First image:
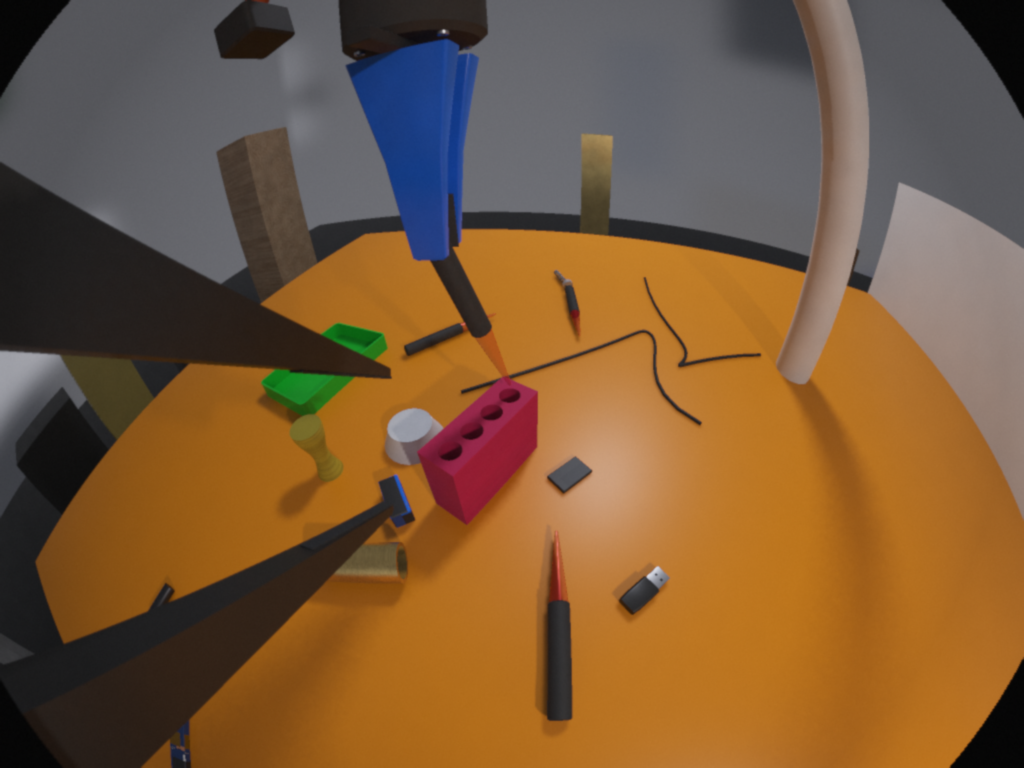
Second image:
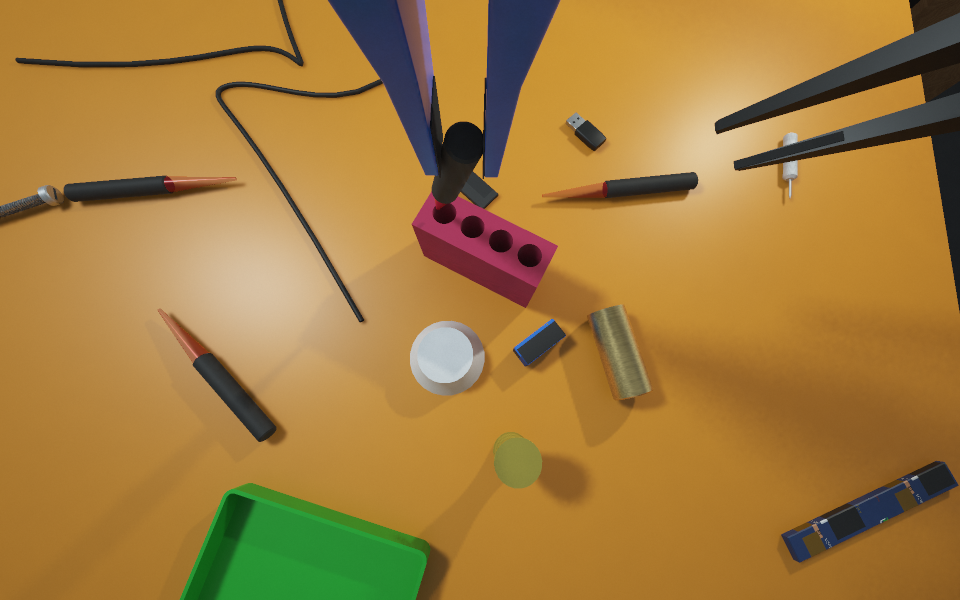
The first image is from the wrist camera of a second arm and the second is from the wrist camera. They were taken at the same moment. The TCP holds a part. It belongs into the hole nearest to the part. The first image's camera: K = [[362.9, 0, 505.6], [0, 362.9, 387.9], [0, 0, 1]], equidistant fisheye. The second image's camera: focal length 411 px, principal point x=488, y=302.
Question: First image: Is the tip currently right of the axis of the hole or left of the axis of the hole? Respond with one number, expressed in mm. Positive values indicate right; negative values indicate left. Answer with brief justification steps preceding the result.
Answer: Tip at x=510, y=384, hole at x=509, y=395
Gap along the axis ≈ 7.0 mm
Pushed straight in, it lands at x=510, y=392
Its miss has a component of 0.9 px right
Scale that way ≈ 1.41 px/mm
Offset = 0.9 / 1.41 = 0.6 mm
So: +0.6
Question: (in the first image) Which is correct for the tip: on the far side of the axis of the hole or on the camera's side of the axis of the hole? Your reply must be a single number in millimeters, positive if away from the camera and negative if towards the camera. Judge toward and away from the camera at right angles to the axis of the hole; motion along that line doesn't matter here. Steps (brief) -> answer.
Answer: The first image: tip at x=510, y=384, hole at x=509, y=395
The second image: tip at x=437, y=207, hole at x=444, y=212
Let g be the gap along the axis, d the offset away from the first image's camera, and s the offset to the right in the first image
s ≈ 0.7 mm
In the first image it looks 7.5 mm out along the axis: 0.75 g + 0.67 d = 7.5
In the second image it looks -3.5 mm across the axis (right is positive): -1.0 d + 0.01 s = -3.5
Solving: g = 6.9 mm, d = 3.5 mm
So: +3.5
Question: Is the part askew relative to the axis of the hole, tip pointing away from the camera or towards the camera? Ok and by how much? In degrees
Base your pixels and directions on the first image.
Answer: 7 degrees away
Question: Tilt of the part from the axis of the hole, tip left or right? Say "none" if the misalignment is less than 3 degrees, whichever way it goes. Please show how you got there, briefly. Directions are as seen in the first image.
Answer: Tip at x=510, y=384
50 mm back along its center line: x=482, y=332
If it were straight, that would be at x=506, y=322
The difference has a component of 24.2 px left
At about 1.64 px/mm, that's 24.2 / 1.64 = 14.8 mm
Its rear end leans asin(14.8 / 50) = 17° that way, so its tip points right
So: Right
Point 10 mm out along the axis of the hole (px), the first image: x=509, y=384
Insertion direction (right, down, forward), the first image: [0.05, 0.76, 0.65]
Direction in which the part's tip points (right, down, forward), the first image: [0.34, 0.62, 0.70]
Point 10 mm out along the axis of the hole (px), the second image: x=443, y=205
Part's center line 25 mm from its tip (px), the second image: x=441, y=200
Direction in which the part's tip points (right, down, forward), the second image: [-0.19, -0.05, 0.98]
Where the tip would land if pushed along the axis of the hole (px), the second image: x=438, y=212
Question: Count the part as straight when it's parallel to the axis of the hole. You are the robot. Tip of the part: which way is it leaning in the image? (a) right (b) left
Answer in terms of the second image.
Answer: b
